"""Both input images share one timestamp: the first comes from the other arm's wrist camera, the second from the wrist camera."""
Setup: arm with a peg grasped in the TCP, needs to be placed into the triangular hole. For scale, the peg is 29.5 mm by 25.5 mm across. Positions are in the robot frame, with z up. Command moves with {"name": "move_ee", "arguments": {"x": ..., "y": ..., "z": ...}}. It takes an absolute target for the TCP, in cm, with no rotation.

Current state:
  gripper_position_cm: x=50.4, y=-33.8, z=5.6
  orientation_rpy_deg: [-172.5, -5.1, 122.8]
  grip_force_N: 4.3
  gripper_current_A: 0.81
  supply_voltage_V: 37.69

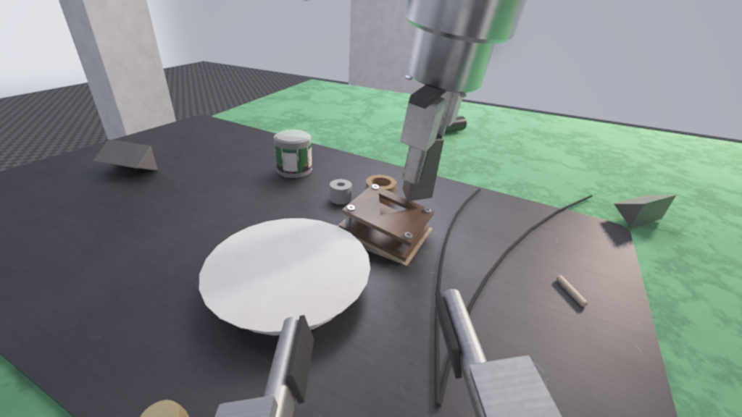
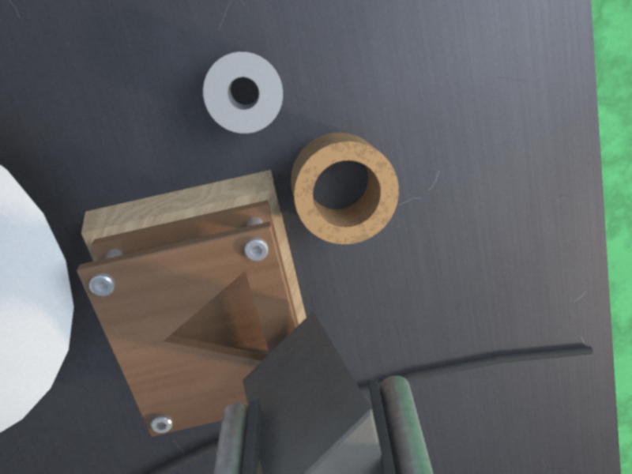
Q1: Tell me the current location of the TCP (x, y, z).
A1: x=50.4, y=-33.8, z=5.6

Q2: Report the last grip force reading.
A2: 4.3 N
